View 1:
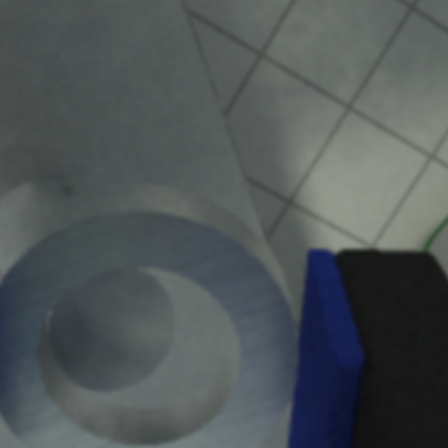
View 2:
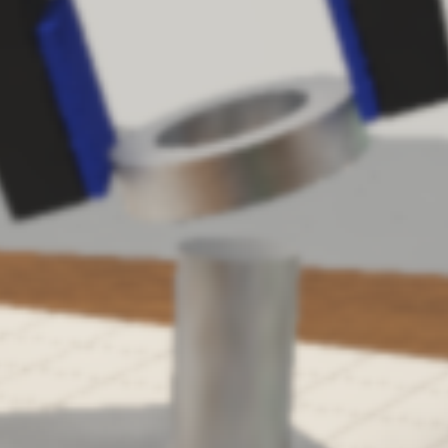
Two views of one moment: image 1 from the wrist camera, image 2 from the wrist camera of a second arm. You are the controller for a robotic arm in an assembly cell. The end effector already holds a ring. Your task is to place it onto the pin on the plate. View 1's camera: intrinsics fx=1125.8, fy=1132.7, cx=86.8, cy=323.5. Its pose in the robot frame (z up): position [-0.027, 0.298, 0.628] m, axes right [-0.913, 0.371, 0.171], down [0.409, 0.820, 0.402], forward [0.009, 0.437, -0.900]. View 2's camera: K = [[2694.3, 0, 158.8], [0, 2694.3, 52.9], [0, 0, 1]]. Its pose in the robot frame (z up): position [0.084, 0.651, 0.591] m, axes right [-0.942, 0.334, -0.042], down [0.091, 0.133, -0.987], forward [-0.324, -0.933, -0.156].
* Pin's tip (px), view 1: (112, 330)
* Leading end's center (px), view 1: (140, 325)
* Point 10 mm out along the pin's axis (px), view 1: (138, 366)
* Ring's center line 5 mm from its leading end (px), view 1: (139, 349)
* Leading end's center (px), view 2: (248, 174)
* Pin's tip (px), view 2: (238, 248)
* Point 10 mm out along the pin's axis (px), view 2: (242, 166)
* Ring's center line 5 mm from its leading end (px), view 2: (236, 136)
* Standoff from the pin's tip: 8.4 mm
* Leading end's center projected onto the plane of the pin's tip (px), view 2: (245, 242)
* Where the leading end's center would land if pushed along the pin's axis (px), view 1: (118, 297)
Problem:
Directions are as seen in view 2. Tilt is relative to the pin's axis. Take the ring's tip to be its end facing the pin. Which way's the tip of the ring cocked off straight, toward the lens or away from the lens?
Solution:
Away
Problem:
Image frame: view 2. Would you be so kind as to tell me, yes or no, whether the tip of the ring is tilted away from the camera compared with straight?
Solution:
Yes
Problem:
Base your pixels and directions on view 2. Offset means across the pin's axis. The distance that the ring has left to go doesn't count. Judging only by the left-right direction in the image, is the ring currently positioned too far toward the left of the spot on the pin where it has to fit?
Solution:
No
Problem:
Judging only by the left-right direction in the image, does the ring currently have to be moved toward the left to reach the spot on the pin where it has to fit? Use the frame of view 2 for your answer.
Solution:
Yes
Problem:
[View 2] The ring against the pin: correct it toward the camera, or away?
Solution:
toward the camera
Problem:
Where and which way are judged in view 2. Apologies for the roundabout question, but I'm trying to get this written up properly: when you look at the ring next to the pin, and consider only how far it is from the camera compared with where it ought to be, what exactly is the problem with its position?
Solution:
It's too far from the camera
